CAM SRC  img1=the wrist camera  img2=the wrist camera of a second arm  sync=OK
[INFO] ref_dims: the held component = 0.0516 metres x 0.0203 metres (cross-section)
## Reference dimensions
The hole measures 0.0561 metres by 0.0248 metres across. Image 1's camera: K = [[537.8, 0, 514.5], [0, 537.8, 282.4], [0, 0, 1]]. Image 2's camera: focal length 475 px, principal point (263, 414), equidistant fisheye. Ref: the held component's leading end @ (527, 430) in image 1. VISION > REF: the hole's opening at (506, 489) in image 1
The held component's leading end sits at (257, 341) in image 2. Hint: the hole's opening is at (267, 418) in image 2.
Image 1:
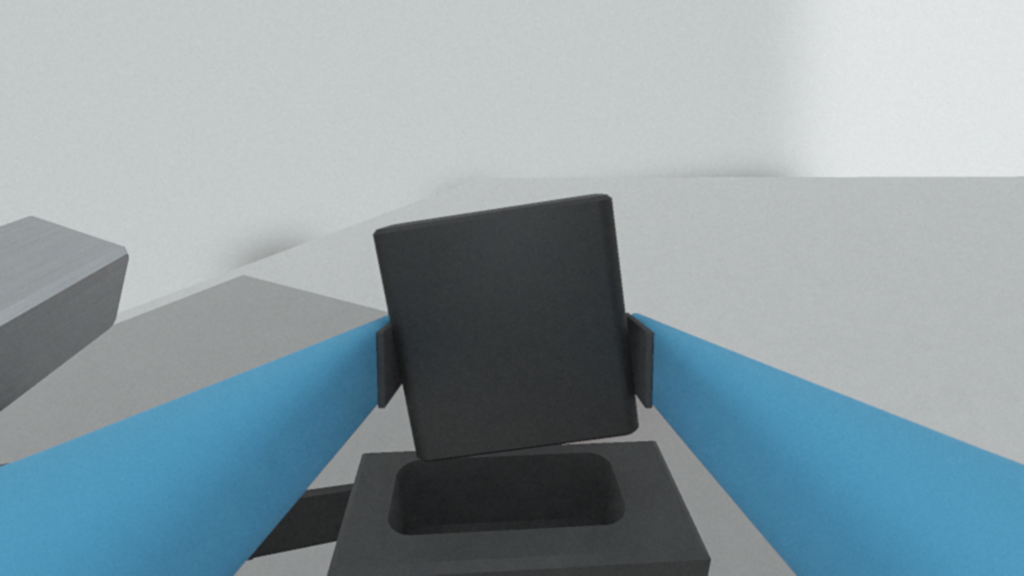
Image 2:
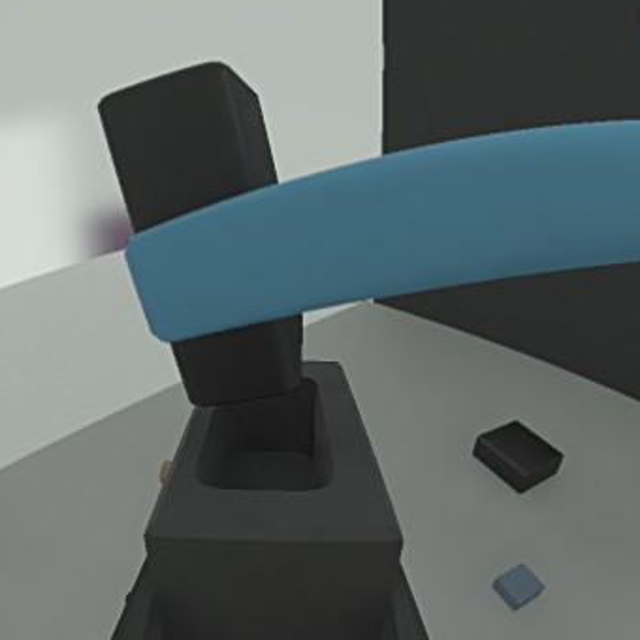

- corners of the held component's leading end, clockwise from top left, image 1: (432, 427), (622, 401), (637, 434), (418, 463)
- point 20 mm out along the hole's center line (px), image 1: (506, 423)
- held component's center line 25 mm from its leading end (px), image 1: (511, 331)
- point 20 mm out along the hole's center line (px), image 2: (268, 328)
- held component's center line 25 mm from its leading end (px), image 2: (228, 229)
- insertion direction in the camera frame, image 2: [0.00, 0.91, 0.41]
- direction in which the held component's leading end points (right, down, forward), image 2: [0.22, 0.83, 0.51]
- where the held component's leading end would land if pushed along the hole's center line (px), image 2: (257, 408)
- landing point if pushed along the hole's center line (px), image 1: (526, 481)
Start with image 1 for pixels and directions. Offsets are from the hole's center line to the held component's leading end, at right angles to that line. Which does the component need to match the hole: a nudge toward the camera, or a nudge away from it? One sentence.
It needs a nudge toward the camera.
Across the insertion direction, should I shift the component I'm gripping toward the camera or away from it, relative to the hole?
I should shift it toward the camera.
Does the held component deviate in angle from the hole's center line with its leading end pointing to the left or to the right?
right
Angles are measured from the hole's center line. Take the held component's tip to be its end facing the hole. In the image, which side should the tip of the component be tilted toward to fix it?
Left
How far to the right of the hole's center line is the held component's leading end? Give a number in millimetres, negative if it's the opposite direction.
5
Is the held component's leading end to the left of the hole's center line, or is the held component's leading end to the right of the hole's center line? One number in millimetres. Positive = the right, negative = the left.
5
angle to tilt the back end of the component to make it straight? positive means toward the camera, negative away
+12°
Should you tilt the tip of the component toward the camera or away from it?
away
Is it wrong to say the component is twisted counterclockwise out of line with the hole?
Yes
